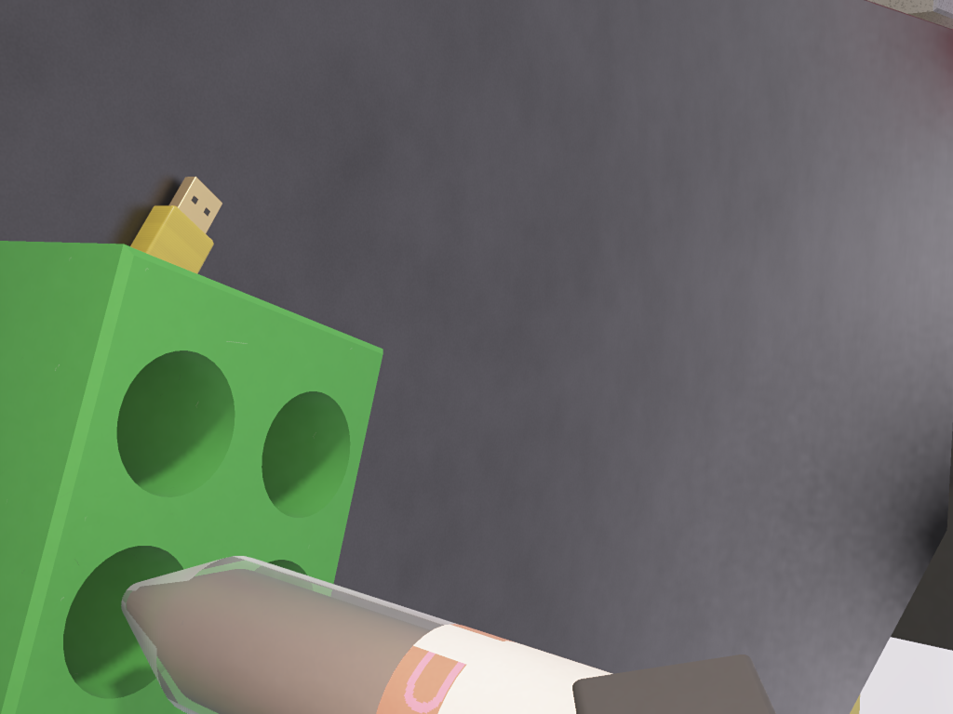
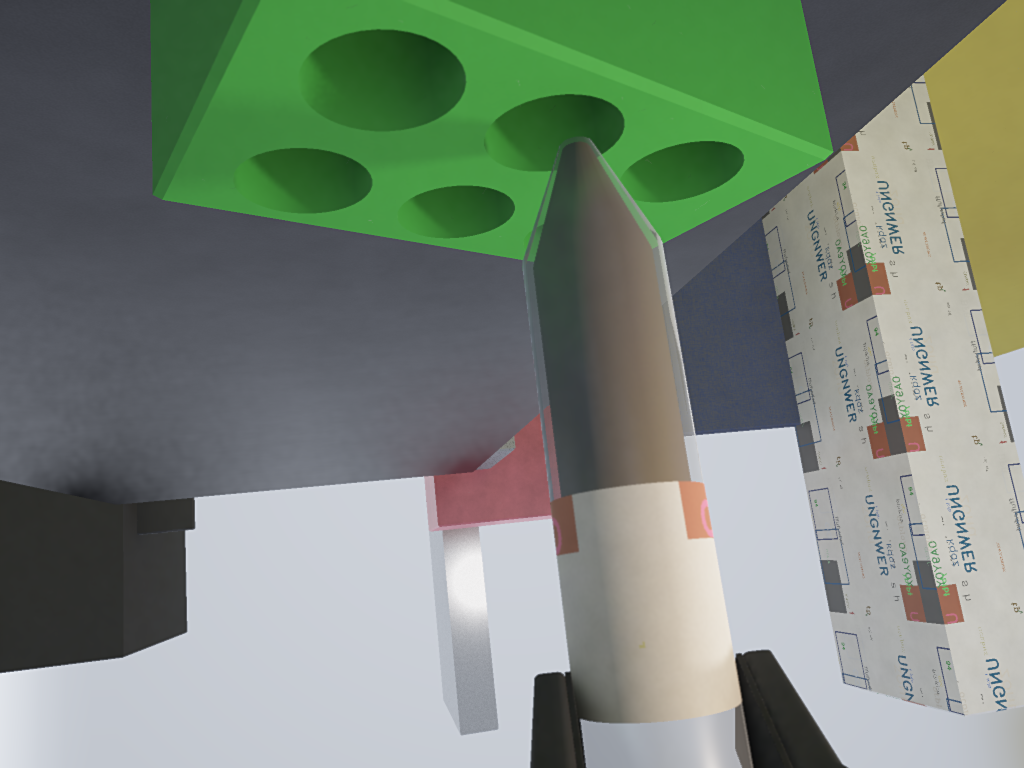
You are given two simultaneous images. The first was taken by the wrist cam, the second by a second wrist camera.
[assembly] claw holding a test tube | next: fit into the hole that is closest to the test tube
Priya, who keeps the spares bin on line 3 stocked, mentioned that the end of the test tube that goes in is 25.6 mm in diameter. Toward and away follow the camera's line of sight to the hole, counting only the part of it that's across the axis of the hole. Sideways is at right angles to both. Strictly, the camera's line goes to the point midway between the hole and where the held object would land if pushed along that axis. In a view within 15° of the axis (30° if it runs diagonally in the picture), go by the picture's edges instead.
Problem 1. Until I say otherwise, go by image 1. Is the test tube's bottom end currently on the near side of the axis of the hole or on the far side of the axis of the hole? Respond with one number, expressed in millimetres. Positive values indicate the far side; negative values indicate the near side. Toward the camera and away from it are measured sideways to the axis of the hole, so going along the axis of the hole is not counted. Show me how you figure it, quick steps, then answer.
Image 1: tip at x=137, y=600, hole at x=131, y=621
Image 2: tip at x=575, y=146, hole at x=554, y=136
Let g be the gap along the axis, d the offset away from image 1's camera, and s the offset downward in image 1
s ≈ -3.6 mm
In image 1 it looks -0.4 mm out along the axis: 0.66 g + 0.75 d + 0.01 s = -0.4
In image 2 it looks 3.8 mm across the axis (right is positive): -0.82 d - 0.57 s = 3.8
Solving: g = 1.9 mm, d = -2.1 mm
Answer: -2.1
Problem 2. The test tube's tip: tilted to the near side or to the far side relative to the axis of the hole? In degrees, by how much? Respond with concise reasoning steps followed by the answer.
Tip at x=137, y=600
50 mm back along its center line: x=345, y=683
If it were straight, that would be at x=357, y=672
The difference has a component of 6.7 px to the near side
At about 4.08 px/mm, that's 6.7 / 4.08 = 1.6 mm
Its tail end leans asin(1.6 / 50) = 2° that way, so its tip points to the far side
Answer: far side, 2°
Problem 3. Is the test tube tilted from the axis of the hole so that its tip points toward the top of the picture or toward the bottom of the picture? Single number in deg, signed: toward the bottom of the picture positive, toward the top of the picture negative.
-2
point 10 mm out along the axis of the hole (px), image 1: x=168, y=634
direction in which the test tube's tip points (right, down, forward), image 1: [-0.80, -0.10, 0.59]
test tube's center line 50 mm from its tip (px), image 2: x=612, y=400
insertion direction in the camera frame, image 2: [-0.11, -0.97, 0.20]
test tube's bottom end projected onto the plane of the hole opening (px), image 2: x=574, y=137
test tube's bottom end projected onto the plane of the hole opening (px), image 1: x=130, y=598
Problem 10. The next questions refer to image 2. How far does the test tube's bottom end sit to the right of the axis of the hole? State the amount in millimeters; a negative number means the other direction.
3.8
